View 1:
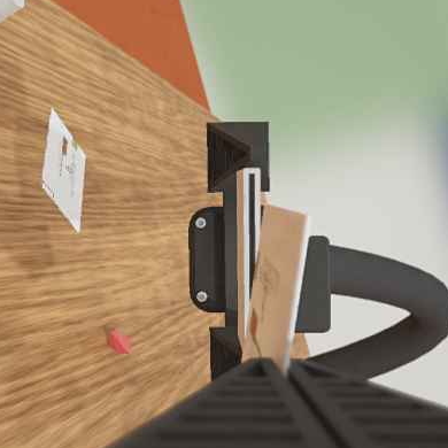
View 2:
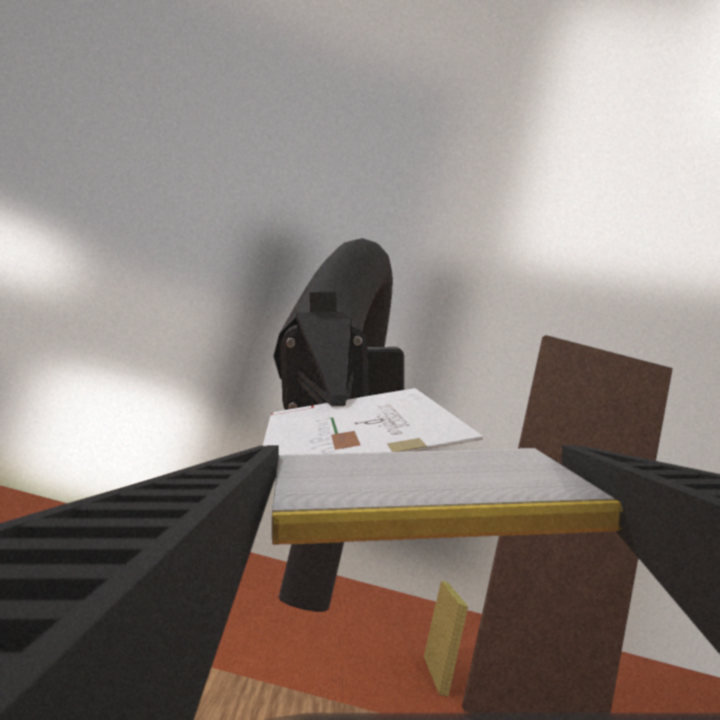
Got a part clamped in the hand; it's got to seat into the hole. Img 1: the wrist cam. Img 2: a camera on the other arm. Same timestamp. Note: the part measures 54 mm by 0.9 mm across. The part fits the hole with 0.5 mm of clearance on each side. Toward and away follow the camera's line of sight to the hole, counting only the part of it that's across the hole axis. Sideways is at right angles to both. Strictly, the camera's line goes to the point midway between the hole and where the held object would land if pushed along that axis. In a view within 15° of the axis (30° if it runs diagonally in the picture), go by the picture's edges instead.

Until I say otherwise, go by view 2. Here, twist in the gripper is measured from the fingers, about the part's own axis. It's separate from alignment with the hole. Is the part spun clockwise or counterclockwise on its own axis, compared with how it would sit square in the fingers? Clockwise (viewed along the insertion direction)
Clockwise
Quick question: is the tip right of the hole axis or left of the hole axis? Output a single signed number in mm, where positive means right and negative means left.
-7.1
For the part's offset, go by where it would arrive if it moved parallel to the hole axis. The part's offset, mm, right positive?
-7.1 mm
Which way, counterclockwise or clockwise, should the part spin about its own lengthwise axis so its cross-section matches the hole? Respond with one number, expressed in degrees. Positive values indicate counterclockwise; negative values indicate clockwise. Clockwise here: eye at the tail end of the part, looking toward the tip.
9
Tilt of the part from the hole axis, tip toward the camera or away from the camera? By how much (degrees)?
Toward, 1°
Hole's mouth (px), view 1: (252, 266)
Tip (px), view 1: (252, 296)
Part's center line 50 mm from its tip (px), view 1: (267, 330)
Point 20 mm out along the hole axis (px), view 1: (258, 274)
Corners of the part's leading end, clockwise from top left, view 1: (263, 208), (266, 208), (241, 382), (238, 381)
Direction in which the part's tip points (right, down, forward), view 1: [0.00, -0.09, 1.00]
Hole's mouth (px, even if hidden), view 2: (409, 462)
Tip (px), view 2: (371, 457)
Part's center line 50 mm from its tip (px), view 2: (352, 419)
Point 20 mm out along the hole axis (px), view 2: (395, 441)
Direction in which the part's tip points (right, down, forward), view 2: [0.10, 0.09, -0.99]
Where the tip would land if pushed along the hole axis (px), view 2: (374, 465)
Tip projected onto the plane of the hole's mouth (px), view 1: (250, 292)
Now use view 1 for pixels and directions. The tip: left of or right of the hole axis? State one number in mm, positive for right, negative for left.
-0.4
